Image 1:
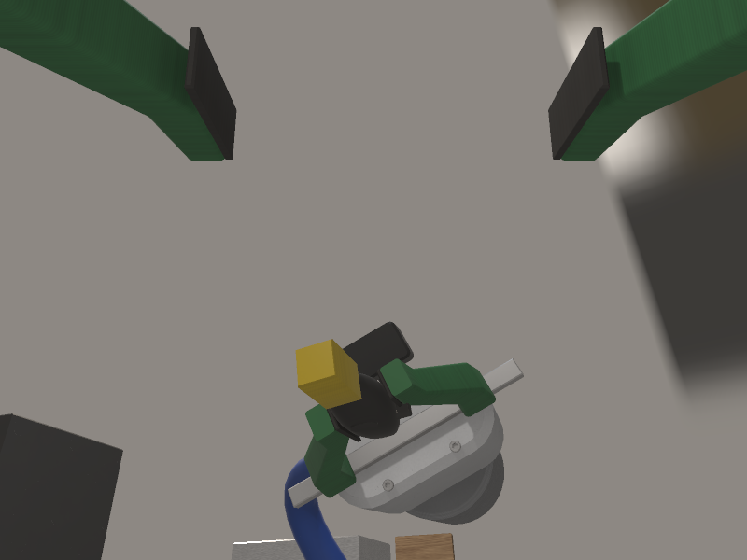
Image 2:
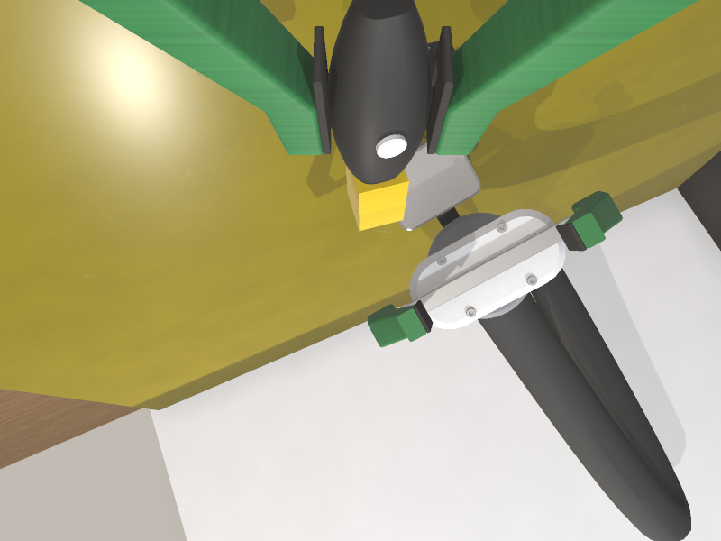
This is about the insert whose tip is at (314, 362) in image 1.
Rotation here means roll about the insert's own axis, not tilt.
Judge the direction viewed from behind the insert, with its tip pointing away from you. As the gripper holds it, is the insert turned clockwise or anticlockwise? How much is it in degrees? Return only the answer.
anticlockwise, 15.6°
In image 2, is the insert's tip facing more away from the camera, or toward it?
away
